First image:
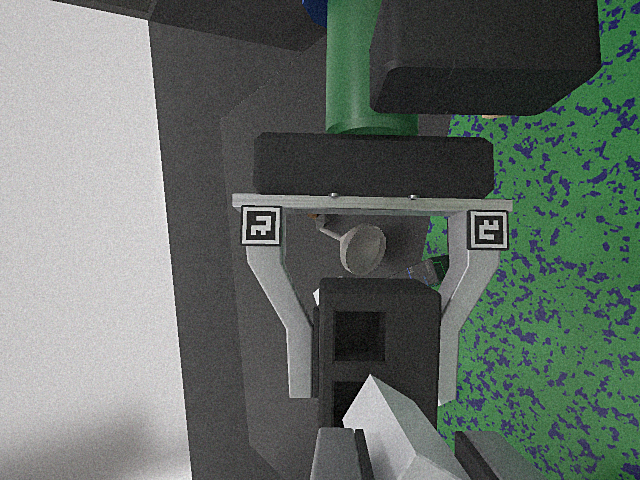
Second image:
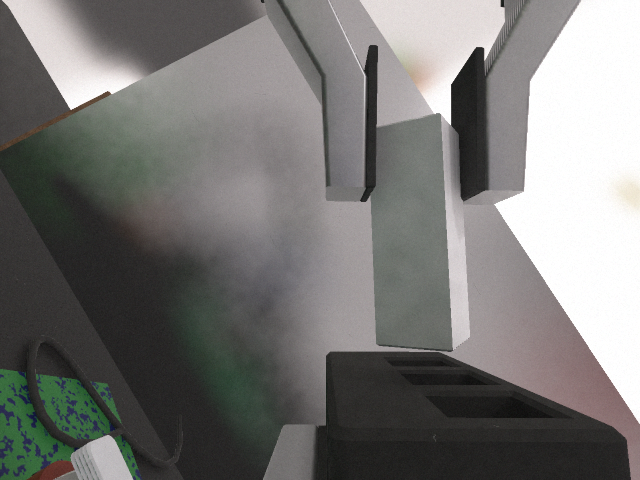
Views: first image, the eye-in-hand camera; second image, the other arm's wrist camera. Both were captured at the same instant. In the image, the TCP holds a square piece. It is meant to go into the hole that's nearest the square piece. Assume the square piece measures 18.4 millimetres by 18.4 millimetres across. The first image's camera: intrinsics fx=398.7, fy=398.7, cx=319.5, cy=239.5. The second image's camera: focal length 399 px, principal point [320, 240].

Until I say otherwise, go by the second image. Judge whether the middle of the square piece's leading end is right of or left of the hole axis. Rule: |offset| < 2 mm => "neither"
left
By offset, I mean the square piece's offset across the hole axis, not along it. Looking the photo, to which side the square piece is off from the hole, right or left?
Left
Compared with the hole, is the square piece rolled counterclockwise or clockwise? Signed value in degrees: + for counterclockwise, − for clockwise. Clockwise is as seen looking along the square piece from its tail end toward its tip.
-31.4
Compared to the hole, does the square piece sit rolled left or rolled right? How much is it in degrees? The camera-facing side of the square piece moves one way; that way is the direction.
31.4° left
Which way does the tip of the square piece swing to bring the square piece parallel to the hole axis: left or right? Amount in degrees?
0.4° left
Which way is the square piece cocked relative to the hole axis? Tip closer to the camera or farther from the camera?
farther
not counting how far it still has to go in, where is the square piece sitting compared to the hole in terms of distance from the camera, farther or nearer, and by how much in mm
nearer, 5 mm
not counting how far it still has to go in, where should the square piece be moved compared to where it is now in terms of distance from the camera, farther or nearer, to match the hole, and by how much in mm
farther, 5 mm
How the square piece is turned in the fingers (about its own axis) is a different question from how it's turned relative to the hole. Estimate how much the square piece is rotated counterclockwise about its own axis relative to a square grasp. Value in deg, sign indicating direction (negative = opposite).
-31.2
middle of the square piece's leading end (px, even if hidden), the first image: [378, 409]
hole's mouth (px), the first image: [359, 407]
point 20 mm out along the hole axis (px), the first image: [366, 436]
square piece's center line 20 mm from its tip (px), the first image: [391, 435]
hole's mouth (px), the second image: [444, 376]
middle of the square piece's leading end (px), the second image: [424, 342]
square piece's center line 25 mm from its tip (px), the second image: [420, 243]
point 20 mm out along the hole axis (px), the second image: [440, 298]
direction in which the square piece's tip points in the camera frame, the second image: [0.03, 1.00, -0.07]
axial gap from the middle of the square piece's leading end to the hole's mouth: 9 mm
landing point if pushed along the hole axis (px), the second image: [425, 379]
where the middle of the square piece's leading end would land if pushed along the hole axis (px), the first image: [374, 398]
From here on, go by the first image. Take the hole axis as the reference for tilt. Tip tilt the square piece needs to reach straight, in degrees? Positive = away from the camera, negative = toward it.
-4.2°
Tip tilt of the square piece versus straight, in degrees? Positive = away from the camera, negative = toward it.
+4.2°
